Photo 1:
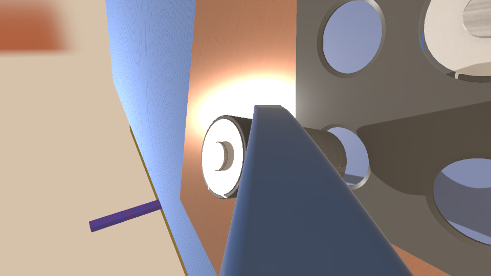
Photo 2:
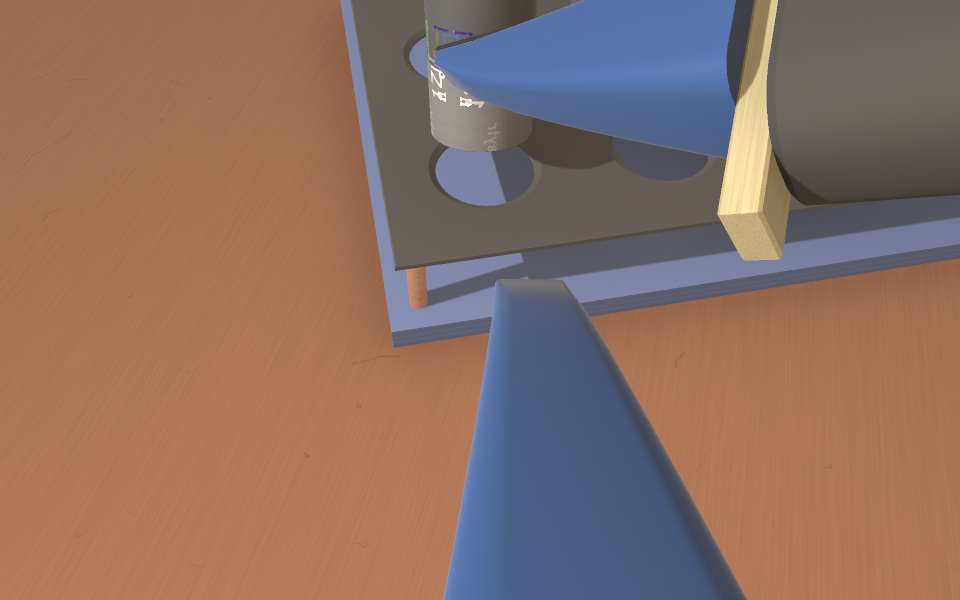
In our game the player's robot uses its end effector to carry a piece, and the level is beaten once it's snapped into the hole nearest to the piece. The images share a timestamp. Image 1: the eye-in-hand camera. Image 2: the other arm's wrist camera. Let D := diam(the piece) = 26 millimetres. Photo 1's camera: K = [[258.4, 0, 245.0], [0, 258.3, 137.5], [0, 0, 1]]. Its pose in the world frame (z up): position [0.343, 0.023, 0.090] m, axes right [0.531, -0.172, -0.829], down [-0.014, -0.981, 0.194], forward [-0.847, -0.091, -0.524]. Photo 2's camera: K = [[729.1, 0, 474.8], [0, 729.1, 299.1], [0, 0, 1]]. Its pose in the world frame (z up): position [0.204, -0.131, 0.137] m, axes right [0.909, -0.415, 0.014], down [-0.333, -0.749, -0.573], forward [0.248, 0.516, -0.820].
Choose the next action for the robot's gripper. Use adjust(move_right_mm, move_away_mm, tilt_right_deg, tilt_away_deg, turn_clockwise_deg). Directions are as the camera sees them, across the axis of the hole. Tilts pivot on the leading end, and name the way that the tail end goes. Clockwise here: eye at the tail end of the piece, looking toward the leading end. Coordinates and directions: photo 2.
adjust(1.3, -0.9, 2, -16, 0)
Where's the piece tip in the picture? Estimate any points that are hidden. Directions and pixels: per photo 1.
(319, 160)
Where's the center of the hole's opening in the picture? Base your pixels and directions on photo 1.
(339, 157)
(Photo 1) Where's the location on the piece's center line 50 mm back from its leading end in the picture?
(220, 156)
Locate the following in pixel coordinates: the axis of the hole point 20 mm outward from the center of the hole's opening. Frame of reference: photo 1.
(308, 168)
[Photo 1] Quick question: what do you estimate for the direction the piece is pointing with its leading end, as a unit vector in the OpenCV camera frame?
[0.79, 0.08, 0.61]
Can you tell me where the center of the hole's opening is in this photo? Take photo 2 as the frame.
(485, 166)
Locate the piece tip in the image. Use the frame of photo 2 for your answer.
(481, 129)
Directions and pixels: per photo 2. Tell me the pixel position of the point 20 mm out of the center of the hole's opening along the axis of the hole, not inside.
(487, 108)
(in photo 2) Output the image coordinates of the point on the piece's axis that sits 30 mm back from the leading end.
(480, 10)
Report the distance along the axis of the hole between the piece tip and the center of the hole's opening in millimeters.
12.0 mm
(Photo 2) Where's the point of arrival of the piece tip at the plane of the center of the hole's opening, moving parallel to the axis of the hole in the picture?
(480, 163)
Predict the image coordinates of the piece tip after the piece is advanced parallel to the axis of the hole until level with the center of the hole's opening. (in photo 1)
(337, 154)
